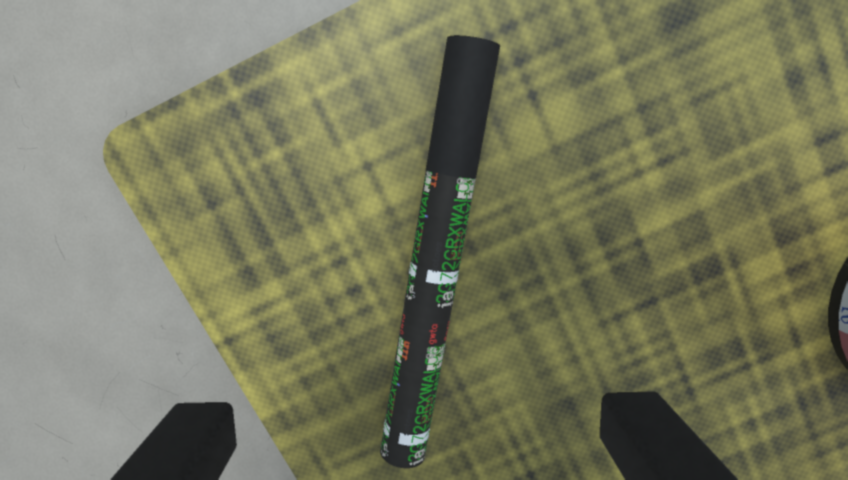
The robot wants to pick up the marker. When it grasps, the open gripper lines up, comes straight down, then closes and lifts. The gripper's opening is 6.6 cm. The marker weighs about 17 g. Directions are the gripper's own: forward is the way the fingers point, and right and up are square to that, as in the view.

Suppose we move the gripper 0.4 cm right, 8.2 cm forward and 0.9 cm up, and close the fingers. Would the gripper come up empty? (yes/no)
no
